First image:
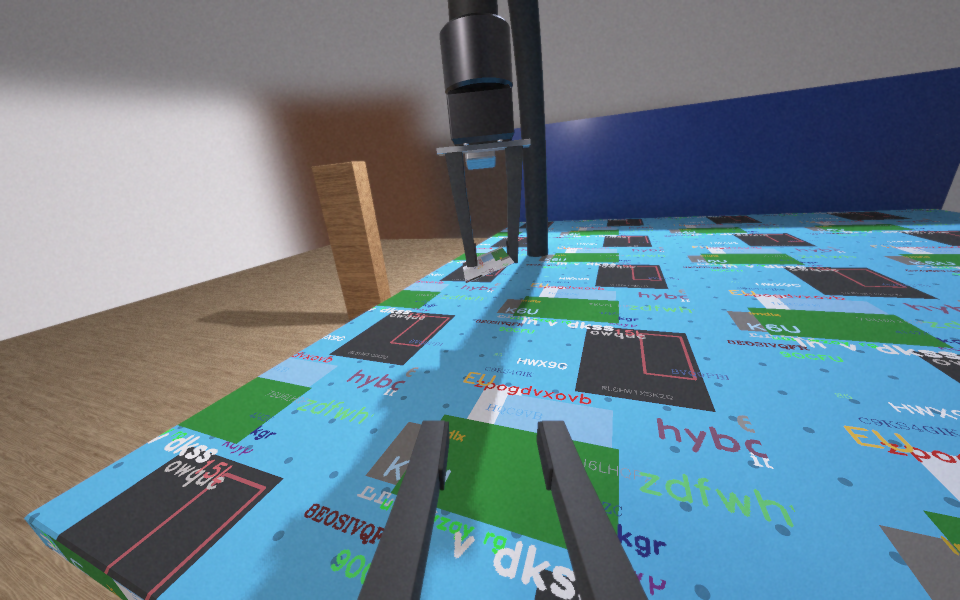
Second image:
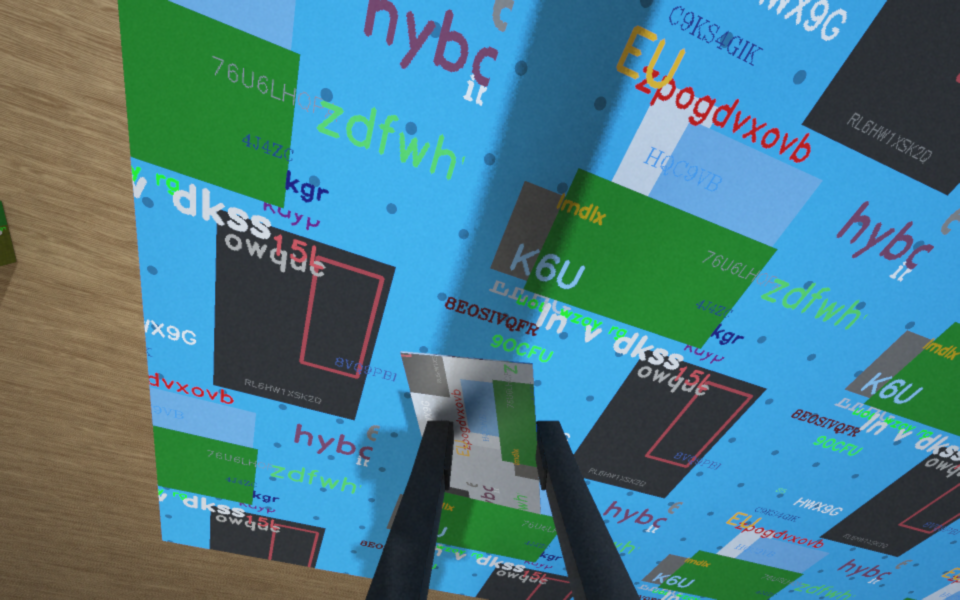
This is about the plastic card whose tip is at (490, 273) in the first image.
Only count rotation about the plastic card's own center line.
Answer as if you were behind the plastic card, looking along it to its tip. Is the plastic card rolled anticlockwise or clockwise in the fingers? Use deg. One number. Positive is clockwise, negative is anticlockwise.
17

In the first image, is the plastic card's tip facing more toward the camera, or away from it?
toward

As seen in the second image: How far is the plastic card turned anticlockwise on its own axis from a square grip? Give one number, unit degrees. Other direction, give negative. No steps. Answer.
-17

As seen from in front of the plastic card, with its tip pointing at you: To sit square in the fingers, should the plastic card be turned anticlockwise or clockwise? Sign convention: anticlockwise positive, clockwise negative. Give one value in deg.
-17

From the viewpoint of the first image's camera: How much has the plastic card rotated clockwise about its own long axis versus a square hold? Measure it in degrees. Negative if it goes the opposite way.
-17
